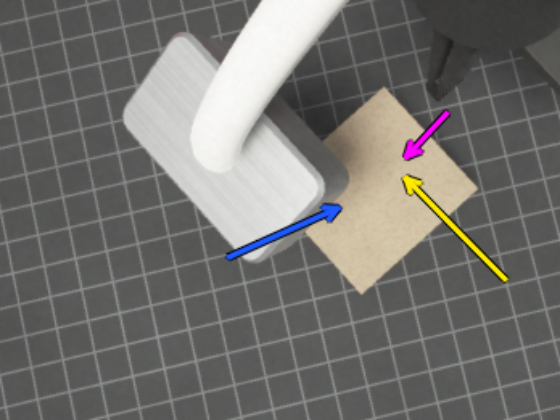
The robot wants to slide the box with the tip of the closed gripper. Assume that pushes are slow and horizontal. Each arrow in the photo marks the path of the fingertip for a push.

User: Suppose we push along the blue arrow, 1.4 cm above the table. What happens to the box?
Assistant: It slides along with almost no turn.
